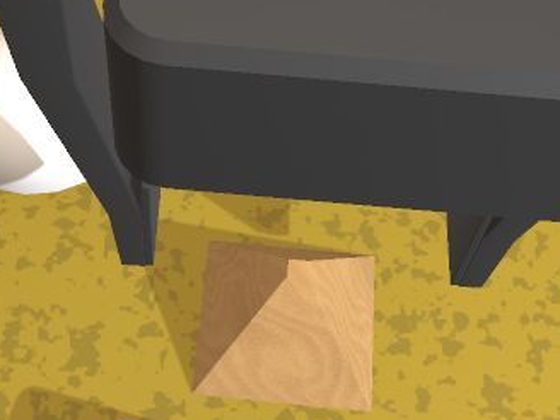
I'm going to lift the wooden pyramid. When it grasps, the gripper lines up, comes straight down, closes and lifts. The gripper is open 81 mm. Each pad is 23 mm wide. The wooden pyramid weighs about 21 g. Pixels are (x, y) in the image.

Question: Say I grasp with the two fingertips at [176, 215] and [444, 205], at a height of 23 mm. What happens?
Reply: The fingers miss it, and close on air.
